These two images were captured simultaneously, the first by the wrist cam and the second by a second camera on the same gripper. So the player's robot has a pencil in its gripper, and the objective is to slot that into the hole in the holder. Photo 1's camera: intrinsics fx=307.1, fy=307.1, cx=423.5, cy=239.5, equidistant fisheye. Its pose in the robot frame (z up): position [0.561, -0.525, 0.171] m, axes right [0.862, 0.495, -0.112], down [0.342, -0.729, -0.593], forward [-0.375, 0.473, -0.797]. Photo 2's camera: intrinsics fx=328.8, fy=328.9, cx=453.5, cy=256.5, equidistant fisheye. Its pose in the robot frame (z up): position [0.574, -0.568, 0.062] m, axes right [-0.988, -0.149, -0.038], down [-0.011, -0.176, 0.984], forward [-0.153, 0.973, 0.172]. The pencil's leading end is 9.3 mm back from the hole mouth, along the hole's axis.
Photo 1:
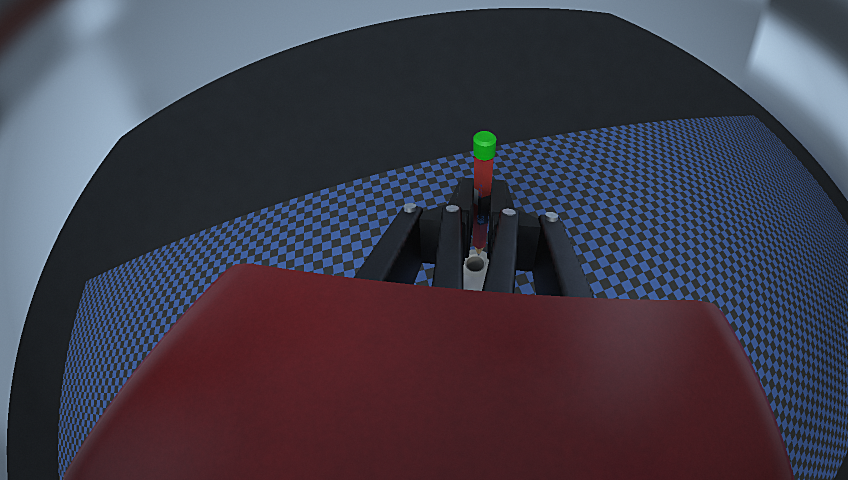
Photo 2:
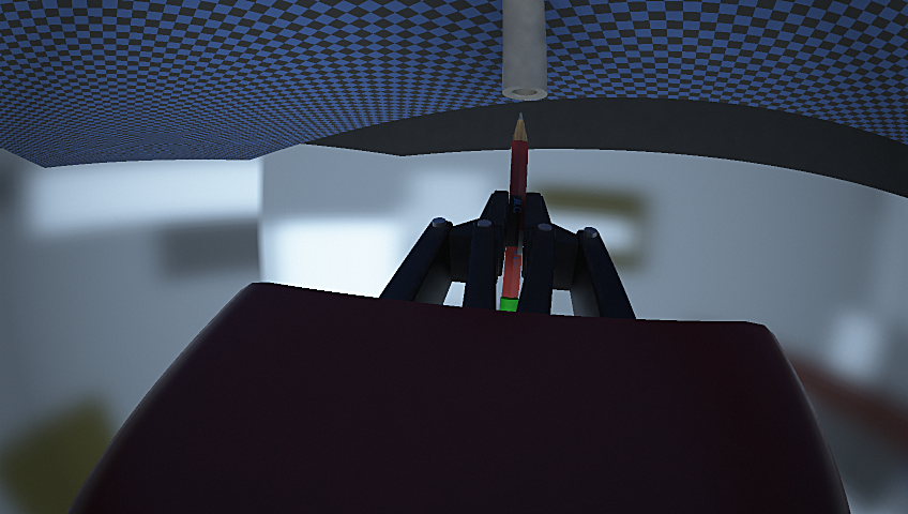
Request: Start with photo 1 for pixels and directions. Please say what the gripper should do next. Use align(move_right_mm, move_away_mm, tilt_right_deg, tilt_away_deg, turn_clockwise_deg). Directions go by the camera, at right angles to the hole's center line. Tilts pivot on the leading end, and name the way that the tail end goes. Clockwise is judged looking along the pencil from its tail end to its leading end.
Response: align(-1.7, 0.1, 0, 6, 0)
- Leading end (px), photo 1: [478, 254]
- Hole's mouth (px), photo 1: [475, 262]
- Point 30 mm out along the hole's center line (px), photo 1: [476, 232]
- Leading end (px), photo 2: [520, 113]
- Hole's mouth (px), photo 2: [524, 93]
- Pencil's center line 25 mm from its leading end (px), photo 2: [518, 167]
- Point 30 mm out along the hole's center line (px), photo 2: [523, 158]
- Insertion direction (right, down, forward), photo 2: [0.04, -0.98, -0.17]
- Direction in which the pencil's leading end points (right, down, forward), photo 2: [0.07, -1.00, -0.07]
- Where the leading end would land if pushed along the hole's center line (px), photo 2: [521, 93]
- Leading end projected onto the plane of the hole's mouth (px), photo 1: [478, 263]
